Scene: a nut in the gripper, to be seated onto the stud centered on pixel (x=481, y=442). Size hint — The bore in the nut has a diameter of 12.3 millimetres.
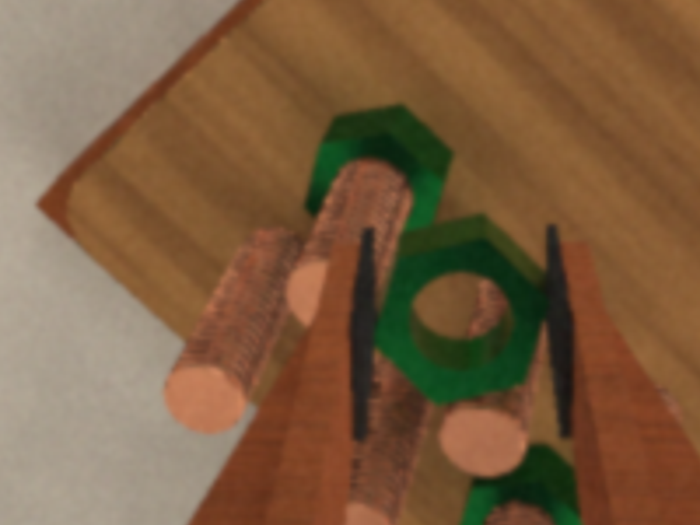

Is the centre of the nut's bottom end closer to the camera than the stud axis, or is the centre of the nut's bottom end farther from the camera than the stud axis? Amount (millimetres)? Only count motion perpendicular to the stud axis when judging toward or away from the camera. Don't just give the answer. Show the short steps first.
Leading end at [460, 292], stud at [481, 442]
Gap along the axis ≈ 3.6 mm
Pushed straight on, it lands at [465, 277]
Its miss has a component of 154.3 px closer to the camera
Scale that way ≈ 6.29 px/mm
Offset = 154.3 / 6.29 = 24.5 mm
Final answer: Closer, 24.5 mm
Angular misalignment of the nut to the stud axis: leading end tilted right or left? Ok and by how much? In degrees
Left, 7 degrees
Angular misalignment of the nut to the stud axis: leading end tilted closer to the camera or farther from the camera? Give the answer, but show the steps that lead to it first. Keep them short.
Leading end at [460, 292]
10 mm back along its center line: [460, 321]
If it were straight, that would be at [446, 337]
The difference has a component of 16.8 px closer to the camera
At about 6.93 px/mm, that's 16.8 / 6.93 = 2.4 mm
Its tail end leans asin(2.4 / 10) = 14° that way, so its leading end points farther from the camera
Final answer: Farther
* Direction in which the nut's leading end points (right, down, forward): [0.01, -0.18, 0.98]
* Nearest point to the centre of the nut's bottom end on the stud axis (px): [477, 459]
